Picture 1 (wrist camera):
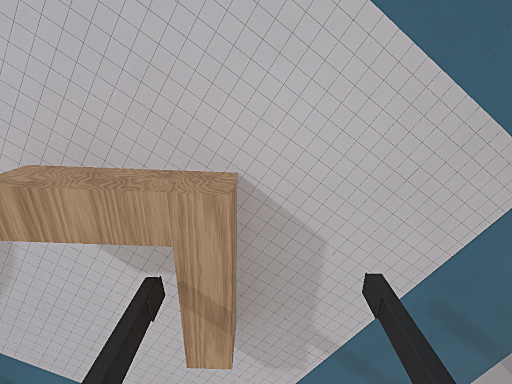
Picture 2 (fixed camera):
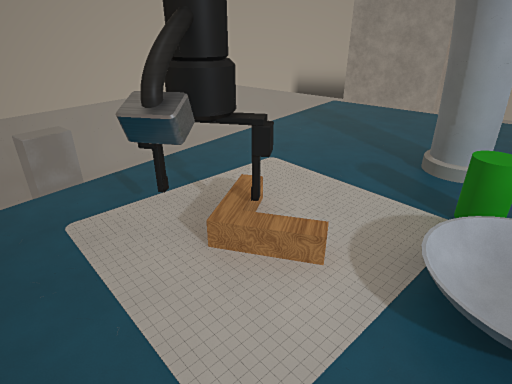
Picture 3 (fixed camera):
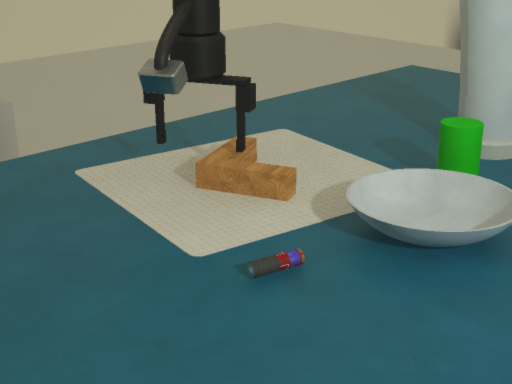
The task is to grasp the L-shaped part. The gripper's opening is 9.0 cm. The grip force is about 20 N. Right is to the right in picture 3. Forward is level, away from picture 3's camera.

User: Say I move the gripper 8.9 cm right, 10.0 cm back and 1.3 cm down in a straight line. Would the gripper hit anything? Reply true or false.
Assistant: true
